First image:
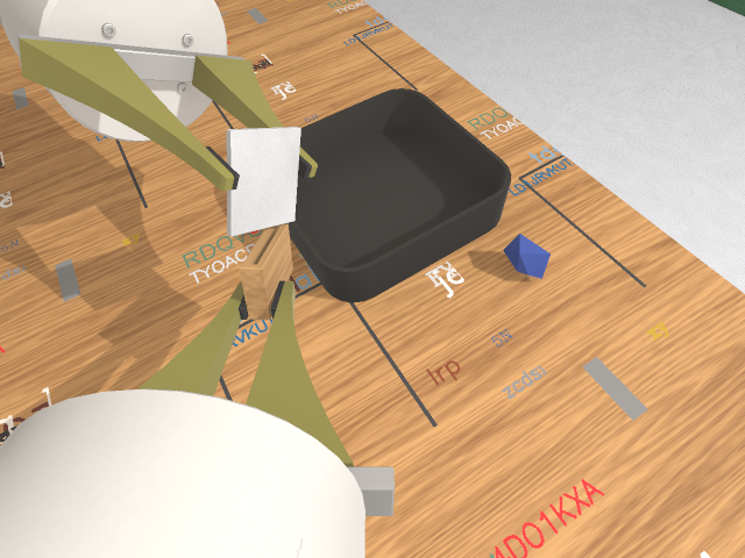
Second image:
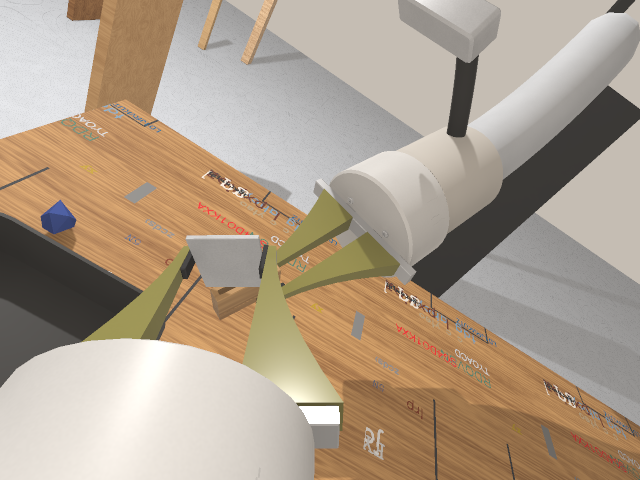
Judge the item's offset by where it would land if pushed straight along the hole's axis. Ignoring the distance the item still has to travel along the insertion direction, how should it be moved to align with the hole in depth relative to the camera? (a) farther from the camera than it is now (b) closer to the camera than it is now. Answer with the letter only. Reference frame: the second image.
a
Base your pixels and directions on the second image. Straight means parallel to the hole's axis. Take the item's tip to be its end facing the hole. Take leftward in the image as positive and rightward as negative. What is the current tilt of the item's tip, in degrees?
-8°
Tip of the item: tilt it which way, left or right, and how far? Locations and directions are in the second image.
8° to the left
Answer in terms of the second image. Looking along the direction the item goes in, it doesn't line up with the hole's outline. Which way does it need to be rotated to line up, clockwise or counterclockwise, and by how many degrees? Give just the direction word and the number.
counterclockwise 35
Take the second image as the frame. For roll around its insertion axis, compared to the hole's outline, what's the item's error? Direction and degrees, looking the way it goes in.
Clockwise 35°
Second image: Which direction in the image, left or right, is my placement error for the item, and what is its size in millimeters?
Left, 5 mm
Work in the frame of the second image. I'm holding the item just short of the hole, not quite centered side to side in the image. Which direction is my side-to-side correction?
Rightward.
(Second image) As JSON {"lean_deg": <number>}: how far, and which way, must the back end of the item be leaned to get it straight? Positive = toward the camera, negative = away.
{"lean_deg": 5}
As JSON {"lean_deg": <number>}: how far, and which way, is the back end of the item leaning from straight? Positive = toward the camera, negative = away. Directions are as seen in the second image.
{"lean_deg": -5}
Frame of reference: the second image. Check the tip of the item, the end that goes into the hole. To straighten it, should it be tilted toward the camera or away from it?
Away from it
